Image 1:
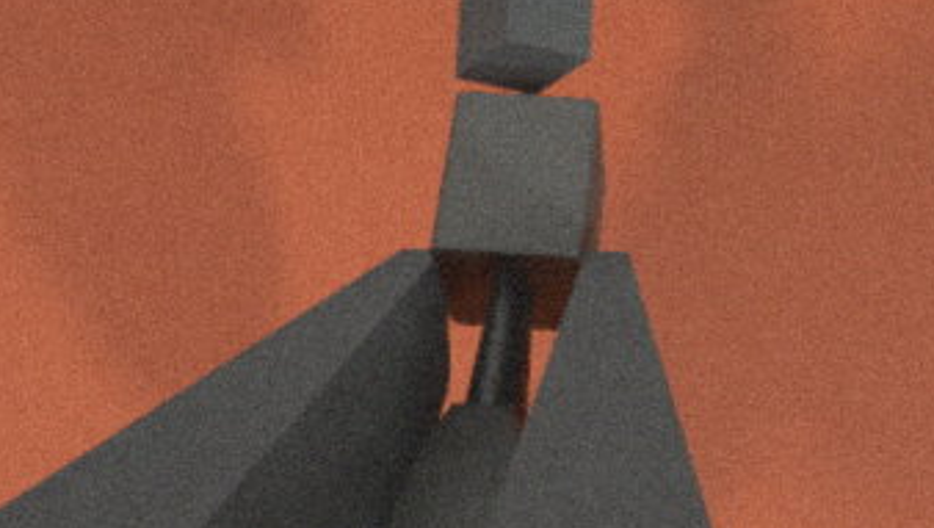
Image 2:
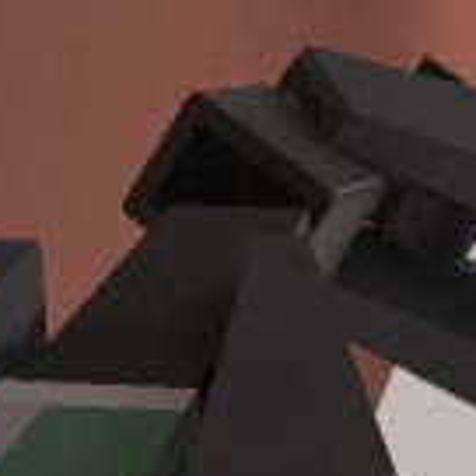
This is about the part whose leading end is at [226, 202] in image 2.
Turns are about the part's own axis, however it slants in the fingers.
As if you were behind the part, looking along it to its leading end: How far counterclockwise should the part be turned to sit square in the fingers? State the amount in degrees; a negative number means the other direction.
0
